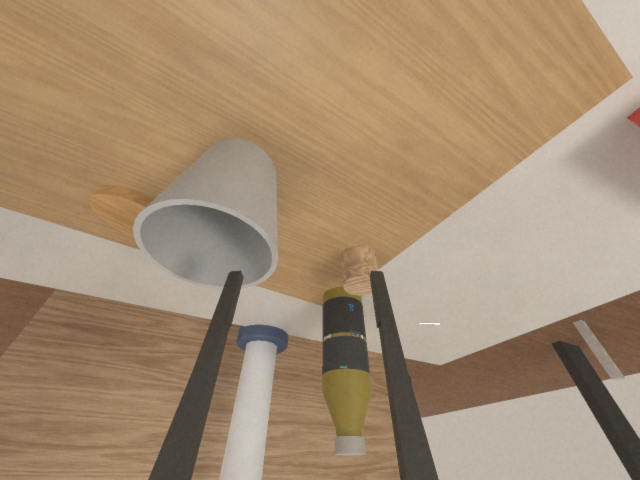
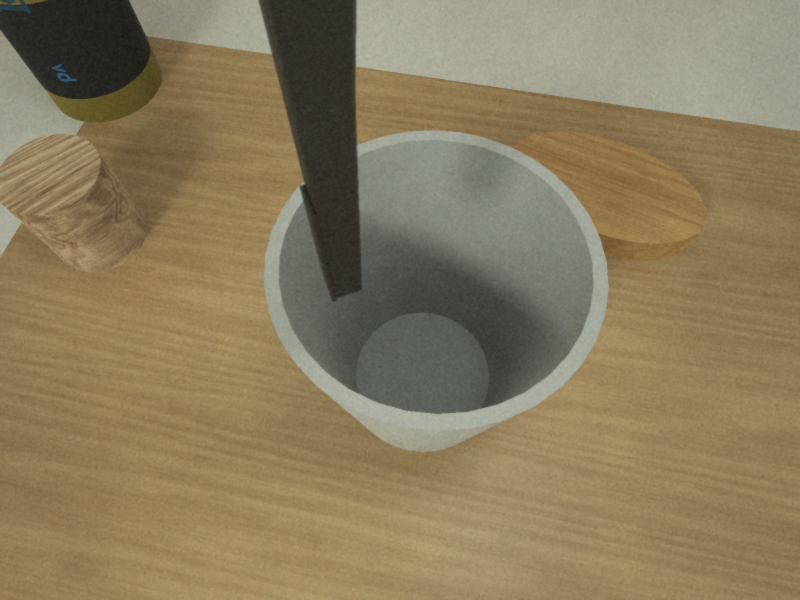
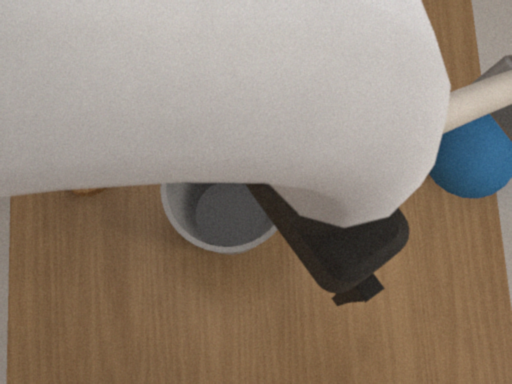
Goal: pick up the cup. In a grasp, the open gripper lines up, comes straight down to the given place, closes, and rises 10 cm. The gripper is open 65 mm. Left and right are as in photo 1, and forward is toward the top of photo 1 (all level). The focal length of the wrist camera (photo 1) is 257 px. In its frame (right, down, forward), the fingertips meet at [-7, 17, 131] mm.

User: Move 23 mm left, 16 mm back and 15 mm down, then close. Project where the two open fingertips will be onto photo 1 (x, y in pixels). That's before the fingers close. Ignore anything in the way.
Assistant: [216, 267] and [325, 267]

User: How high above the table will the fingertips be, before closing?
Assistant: 97 mm

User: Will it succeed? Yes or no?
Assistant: No

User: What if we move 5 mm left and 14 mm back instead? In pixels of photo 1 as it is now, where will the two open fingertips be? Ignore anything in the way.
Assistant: [239, 288] and [358, 288]

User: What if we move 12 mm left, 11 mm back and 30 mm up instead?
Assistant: [207, 340] and [347, 341]

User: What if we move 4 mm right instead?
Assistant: [251, 273] and [379, 273]

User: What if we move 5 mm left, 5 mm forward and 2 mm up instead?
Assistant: [229, 271] and [361, 270]

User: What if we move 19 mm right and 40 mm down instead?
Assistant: [288, 220] and [394, 219]

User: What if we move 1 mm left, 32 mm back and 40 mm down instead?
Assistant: [263, 253] and [354, 253]

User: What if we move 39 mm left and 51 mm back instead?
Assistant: [201, 317] and [299, 318]

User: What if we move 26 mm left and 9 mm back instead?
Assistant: [199, 283] and [319, 283]
